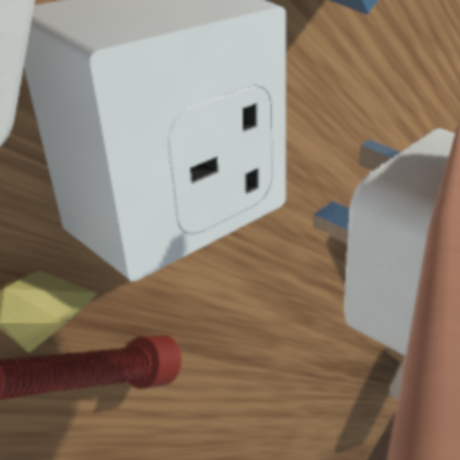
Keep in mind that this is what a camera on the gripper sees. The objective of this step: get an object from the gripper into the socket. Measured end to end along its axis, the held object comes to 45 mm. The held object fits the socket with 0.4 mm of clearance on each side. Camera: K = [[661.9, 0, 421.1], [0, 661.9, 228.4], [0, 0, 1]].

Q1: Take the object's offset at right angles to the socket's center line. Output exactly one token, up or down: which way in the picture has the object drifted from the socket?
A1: up

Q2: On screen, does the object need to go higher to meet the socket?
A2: No

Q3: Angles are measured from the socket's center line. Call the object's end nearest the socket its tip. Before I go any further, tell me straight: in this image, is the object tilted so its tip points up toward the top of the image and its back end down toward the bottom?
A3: No

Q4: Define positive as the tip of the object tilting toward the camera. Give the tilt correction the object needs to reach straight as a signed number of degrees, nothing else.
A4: -4

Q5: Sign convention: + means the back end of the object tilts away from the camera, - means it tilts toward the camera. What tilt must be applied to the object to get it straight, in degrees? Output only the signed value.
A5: -4
